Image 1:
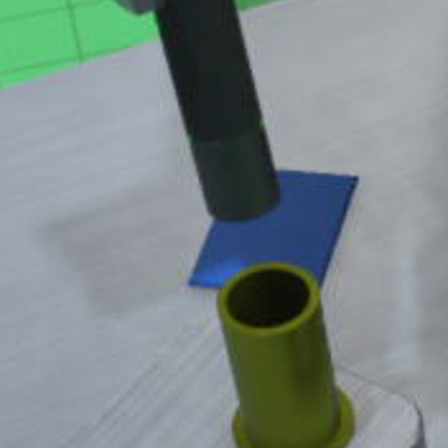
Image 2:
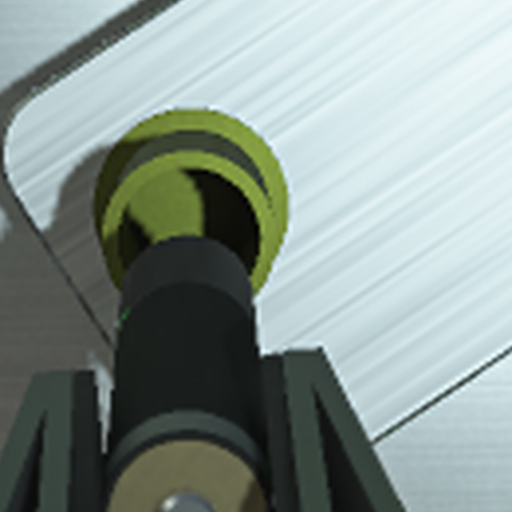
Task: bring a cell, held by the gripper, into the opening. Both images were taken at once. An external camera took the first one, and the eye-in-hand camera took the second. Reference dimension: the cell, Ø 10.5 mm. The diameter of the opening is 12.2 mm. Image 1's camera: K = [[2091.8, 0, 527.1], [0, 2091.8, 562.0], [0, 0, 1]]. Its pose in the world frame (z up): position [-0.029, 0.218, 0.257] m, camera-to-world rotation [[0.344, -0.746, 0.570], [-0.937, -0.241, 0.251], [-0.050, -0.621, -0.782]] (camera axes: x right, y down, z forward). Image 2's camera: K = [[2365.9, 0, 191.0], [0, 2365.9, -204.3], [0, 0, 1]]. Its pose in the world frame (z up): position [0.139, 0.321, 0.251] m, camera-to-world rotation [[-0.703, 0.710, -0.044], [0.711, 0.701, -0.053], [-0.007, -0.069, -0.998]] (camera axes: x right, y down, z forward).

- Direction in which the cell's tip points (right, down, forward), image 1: [0.12, 0.72, 0.69]
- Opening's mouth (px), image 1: [267, 298]
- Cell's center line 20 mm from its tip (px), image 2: [187, 384]
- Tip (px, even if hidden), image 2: [187, 299]
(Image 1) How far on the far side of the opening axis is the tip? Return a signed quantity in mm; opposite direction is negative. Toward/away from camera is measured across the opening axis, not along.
2.7
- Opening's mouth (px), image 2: [189, 239]
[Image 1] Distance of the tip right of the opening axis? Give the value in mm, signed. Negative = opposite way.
-0.5
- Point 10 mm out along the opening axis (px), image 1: [257, 246]
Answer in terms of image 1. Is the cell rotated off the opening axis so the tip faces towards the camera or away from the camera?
Towards
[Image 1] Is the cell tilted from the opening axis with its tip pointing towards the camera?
Yes
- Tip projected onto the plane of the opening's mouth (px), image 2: [188, 272]
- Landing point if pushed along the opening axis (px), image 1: [261, 286]
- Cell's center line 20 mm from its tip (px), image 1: [211, 75]
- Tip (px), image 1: [244, 202]
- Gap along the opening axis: 15.9 mm
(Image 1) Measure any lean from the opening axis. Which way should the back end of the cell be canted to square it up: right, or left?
It should be canted right.
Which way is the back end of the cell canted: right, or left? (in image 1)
It's canted left.
